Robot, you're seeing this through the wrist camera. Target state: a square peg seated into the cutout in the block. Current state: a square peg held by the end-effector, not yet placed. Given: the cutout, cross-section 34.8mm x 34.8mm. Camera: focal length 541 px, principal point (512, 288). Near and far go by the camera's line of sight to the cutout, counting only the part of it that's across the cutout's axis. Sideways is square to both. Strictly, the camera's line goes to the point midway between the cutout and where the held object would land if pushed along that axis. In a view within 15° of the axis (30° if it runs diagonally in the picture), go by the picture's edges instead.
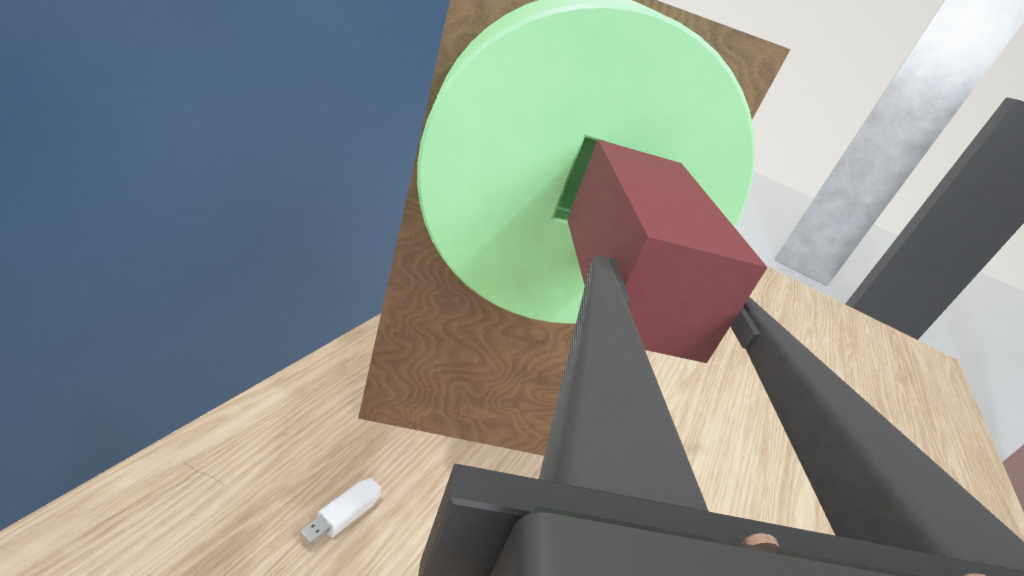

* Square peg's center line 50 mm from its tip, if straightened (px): (651, 254)

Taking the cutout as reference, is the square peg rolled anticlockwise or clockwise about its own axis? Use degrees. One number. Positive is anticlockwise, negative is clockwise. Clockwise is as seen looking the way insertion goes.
1
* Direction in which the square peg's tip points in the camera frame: [-0.03, -0.55, 0.84]
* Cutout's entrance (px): (609, 191)

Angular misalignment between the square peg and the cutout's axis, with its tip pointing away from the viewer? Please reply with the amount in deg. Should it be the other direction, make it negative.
-1
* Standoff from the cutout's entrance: 1.6 mm
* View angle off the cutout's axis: 25°
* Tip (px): (622, 192)
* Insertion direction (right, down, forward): [-0.01, -0.54, 0.84]

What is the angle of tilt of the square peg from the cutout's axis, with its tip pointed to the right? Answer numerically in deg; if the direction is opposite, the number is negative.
-1
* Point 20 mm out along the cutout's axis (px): (618, 212)
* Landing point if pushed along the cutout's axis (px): (622, 190)
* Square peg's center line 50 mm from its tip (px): (654, 255)
